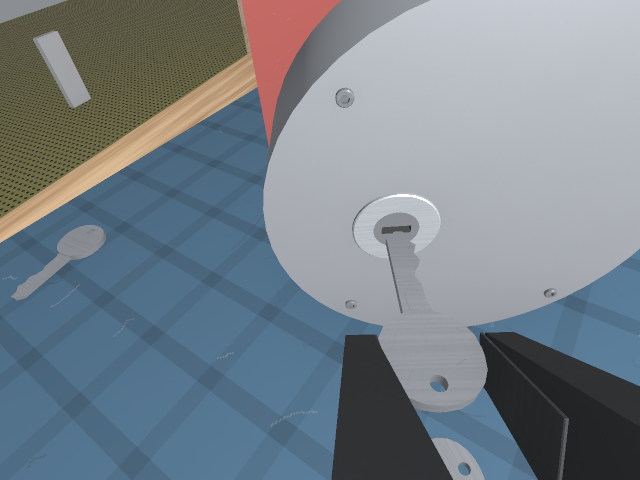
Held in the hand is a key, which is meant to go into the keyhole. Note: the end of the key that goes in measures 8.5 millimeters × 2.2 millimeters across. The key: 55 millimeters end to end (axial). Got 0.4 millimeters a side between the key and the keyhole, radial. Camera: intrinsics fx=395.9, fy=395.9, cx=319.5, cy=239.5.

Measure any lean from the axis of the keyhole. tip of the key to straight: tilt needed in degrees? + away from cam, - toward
-1.7°
